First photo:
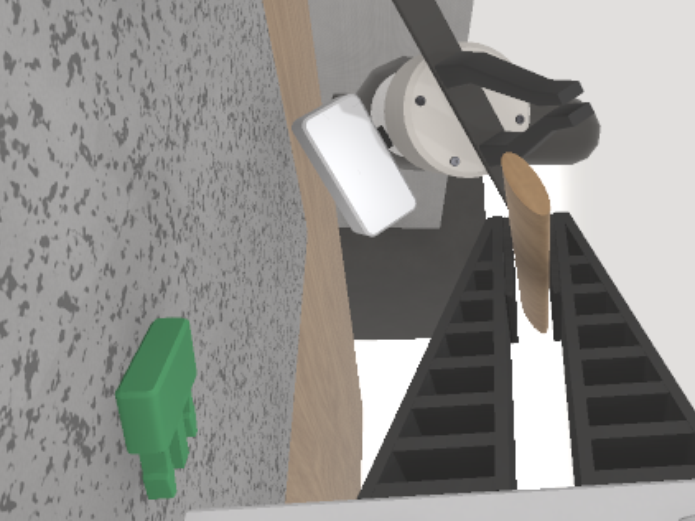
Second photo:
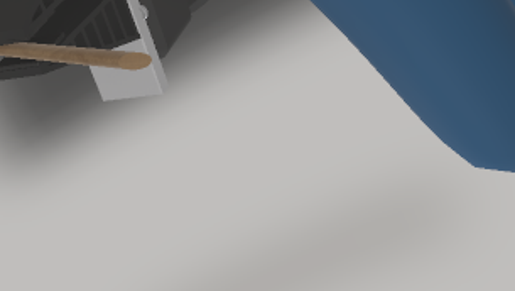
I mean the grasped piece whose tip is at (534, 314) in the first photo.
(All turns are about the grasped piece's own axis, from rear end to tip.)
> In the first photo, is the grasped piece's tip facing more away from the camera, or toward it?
away
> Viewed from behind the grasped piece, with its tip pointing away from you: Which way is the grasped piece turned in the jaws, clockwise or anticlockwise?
anticlockwise
